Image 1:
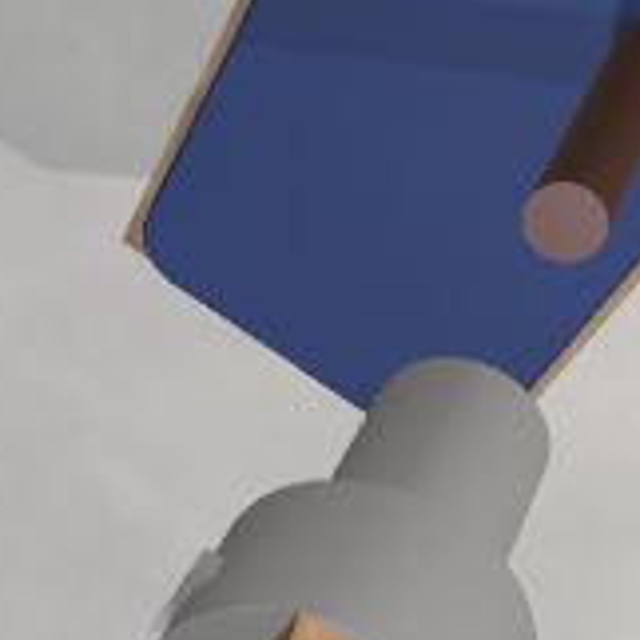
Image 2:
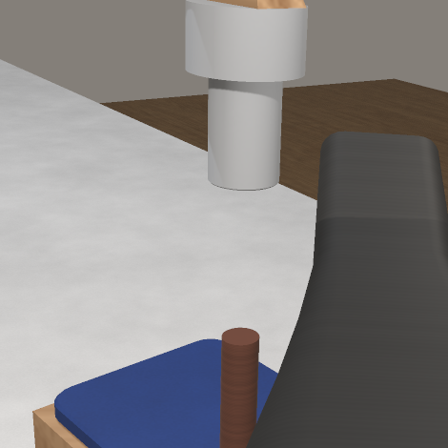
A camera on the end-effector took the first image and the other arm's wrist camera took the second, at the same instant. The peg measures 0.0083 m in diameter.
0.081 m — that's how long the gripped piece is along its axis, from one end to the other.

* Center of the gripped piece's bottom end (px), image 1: (460, 434)
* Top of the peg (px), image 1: (564, 223)
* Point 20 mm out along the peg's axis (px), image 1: (511, 329)
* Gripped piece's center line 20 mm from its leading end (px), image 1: (382, 592)
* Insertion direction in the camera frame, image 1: [0.38, -0.65, 0.66]
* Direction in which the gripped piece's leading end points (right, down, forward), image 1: [0.38, -0.65, 0.66]
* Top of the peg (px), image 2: (240, 336)
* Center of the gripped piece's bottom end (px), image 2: (243, 180)
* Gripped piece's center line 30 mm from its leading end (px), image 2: (246, 31)
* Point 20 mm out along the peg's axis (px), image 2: (242, 252)
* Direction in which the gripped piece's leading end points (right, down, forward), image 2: [-0.07, 0.94, 0.34]
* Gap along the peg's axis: 36.0 mm
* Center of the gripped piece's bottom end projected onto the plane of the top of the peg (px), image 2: (239, 336)
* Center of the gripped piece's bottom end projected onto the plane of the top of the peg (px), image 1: (564, 225)
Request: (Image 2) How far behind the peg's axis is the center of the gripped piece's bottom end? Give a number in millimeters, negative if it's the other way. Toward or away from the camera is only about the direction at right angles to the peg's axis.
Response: 0.1
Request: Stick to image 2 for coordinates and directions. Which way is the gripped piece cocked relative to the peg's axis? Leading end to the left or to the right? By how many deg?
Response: 0°
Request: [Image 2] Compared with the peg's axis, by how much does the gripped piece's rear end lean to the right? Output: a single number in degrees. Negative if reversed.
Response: 0
